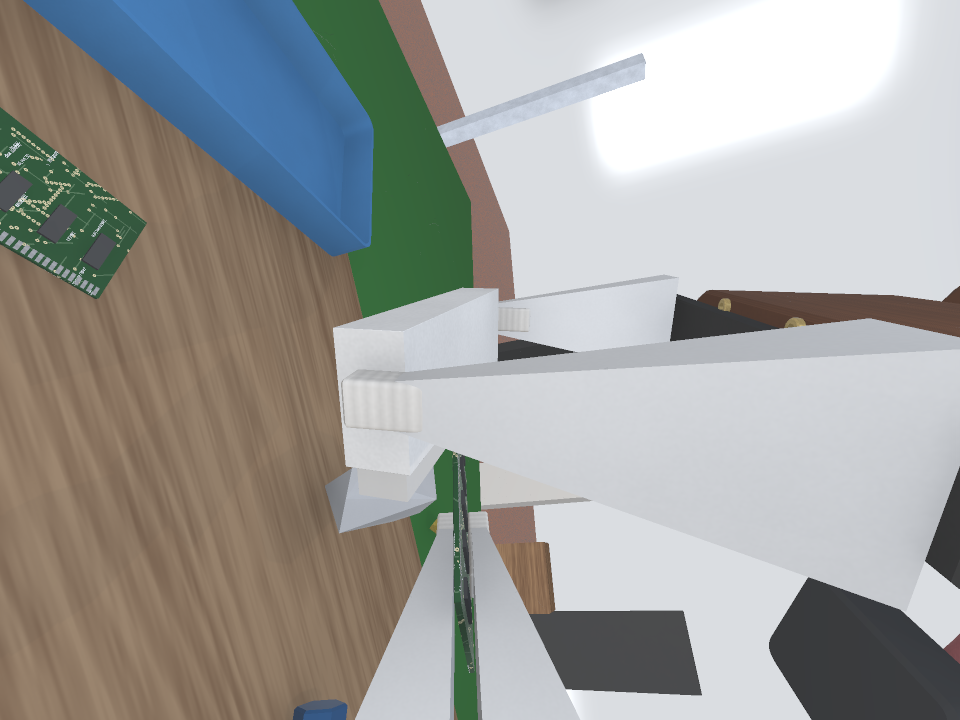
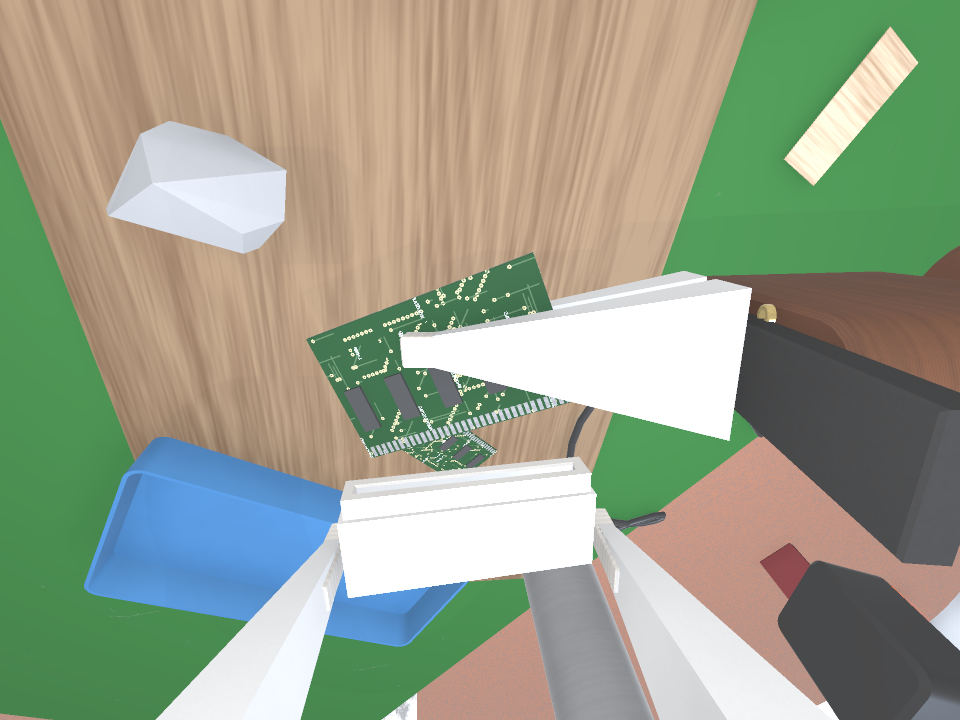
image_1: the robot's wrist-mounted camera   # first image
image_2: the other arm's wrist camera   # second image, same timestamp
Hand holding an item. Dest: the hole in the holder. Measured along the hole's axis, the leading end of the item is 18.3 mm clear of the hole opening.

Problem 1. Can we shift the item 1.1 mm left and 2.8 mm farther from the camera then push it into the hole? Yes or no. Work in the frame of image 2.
No. Swing the item's rear end 20 degrees right, pivoting on its leading end. Twist it 17 degrees counterclockwise, as seen from its rear end. Then make that move, and push it straight in.
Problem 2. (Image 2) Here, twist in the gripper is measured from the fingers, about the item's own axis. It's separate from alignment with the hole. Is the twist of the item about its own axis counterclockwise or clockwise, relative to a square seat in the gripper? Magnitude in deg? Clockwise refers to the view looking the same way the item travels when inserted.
Clockwise, 1 degree
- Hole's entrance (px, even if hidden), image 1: [445, 421]
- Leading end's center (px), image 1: [455, 479]
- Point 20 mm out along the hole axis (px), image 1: [447, 481]
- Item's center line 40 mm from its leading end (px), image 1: [466, 552]
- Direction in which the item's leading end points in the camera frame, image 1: [-0.07, -0.82, -0.57]
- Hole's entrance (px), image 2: [468, 477]
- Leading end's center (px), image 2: [470, 429]
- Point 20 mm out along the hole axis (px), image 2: [466, 420]
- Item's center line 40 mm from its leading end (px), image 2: [416, 309]
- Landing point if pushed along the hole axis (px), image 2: [472, 481]
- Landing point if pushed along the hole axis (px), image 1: [454, 423]
